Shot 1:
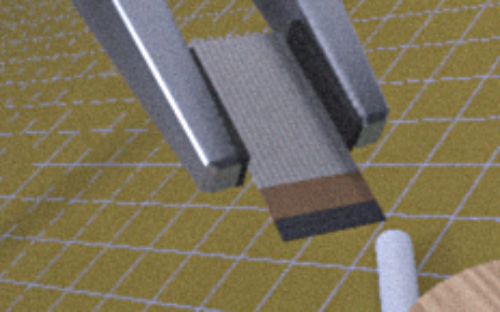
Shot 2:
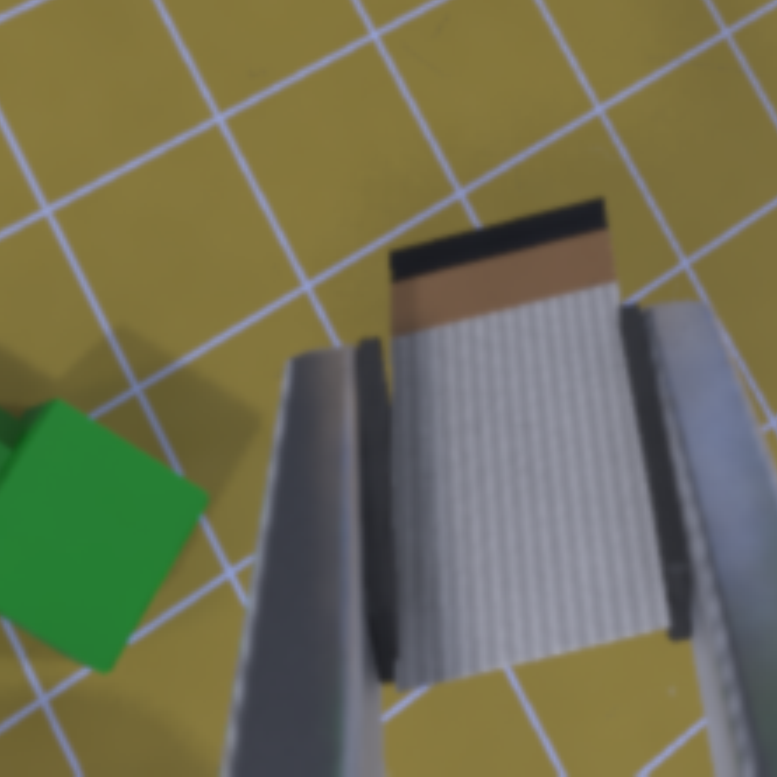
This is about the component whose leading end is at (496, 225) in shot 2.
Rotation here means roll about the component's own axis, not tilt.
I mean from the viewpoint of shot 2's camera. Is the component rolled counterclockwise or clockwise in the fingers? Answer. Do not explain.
Counterclockwise
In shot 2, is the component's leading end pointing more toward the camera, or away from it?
Away
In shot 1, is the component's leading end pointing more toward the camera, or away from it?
Toward
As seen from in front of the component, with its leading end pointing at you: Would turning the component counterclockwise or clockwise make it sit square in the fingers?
Counterclockwise
